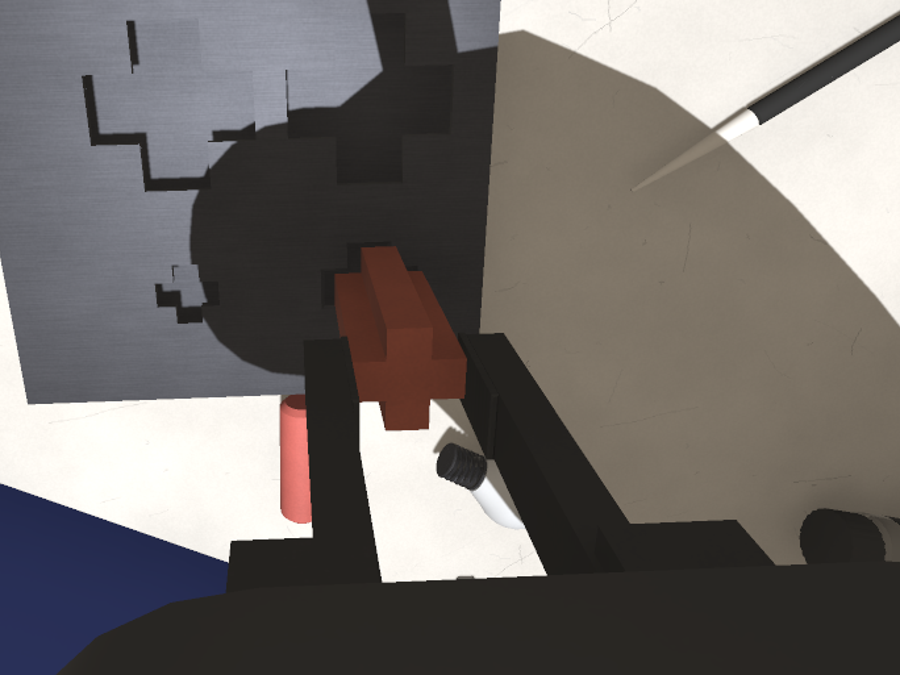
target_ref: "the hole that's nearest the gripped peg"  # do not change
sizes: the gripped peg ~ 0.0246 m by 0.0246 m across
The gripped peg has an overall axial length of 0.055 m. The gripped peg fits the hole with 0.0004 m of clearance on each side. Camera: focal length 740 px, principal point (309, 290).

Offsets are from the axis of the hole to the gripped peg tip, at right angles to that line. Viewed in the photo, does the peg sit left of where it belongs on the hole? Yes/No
No
